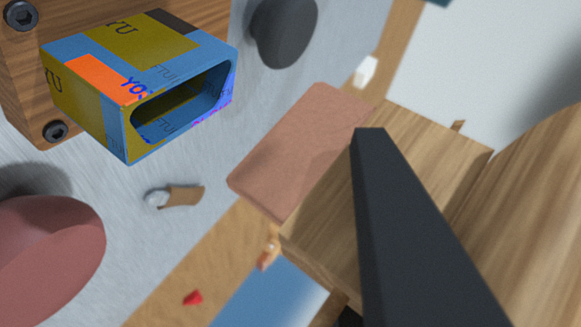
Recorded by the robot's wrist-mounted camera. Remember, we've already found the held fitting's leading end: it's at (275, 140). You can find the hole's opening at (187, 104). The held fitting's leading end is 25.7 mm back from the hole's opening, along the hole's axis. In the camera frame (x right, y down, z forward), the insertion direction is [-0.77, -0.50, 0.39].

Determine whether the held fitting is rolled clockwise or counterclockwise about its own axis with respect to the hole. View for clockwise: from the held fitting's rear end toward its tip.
counterclockwise
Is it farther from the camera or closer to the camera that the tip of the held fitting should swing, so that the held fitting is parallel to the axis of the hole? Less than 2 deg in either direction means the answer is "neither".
closer
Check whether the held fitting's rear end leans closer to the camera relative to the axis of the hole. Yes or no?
yes
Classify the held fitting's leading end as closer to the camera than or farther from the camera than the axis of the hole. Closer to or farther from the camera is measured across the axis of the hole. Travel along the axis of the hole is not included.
closer
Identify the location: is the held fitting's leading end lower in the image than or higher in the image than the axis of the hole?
higher
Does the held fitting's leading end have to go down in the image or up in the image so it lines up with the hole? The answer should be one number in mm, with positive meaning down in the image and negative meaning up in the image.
4.0
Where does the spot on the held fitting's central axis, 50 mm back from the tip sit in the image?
(559, 316)
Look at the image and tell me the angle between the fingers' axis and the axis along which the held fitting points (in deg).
49 deg
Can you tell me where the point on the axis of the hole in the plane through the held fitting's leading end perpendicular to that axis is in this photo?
(272, 160)
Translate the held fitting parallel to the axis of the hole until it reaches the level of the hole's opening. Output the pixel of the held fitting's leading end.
(185, 83)
